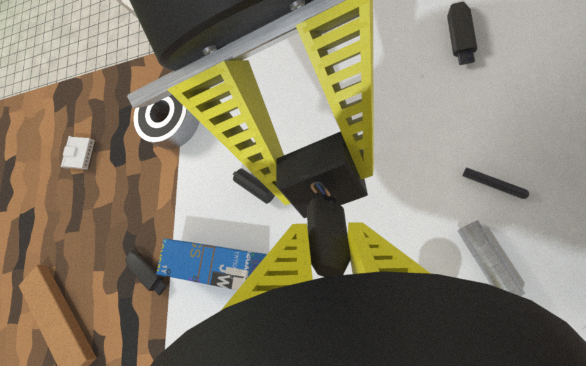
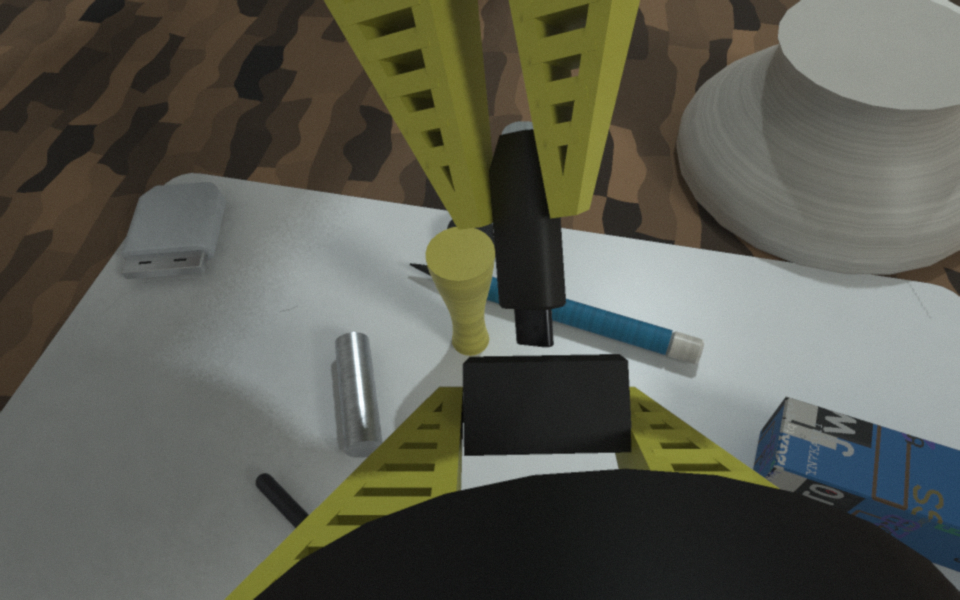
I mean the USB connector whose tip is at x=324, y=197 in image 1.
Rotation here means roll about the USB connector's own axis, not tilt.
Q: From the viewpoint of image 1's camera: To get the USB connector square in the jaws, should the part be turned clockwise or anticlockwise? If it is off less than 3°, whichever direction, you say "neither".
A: Anticlockwise
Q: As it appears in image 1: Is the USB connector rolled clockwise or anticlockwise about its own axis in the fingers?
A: Clockwise
